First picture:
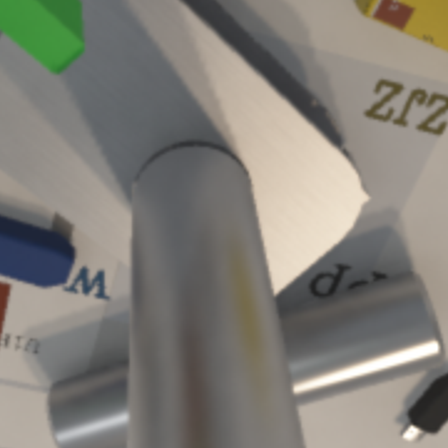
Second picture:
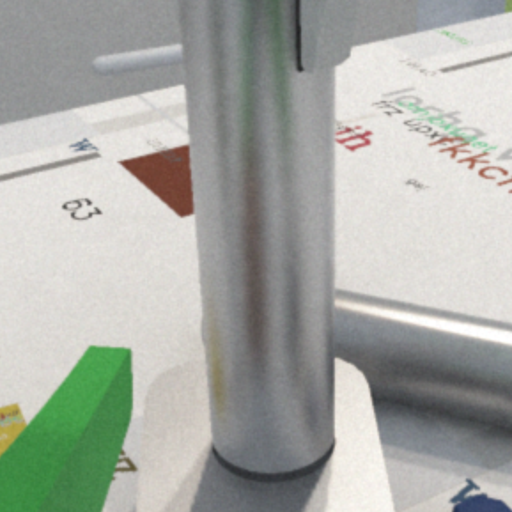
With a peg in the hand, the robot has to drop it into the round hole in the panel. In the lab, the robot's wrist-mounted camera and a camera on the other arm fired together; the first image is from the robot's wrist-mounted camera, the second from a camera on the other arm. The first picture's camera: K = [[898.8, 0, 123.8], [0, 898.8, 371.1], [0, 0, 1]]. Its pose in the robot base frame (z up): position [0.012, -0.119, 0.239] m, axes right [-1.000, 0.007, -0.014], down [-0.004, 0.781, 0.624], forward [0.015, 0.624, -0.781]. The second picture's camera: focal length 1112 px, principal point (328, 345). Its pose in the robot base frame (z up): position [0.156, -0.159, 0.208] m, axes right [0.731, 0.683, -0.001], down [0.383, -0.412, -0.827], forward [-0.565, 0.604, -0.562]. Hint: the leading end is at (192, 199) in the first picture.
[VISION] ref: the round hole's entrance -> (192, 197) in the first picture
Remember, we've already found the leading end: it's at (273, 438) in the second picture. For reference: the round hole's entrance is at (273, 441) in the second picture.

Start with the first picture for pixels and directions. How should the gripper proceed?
It's lined up and straight, so slide it straight in.

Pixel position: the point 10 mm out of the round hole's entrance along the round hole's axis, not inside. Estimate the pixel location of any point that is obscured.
(193, 216)

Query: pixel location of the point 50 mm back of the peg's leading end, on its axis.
(202, 312)

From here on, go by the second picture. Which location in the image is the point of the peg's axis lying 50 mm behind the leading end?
(267, 264)

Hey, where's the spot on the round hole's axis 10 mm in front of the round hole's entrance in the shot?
(272, 409)

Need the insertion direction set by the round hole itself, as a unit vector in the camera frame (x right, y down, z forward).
[0.00, 0.83, 0.56]

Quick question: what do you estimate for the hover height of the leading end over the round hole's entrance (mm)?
1 mm

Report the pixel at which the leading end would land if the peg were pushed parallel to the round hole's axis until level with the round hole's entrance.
(273, 441)

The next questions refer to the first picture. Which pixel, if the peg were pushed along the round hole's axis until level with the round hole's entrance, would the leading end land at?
(192, 197)
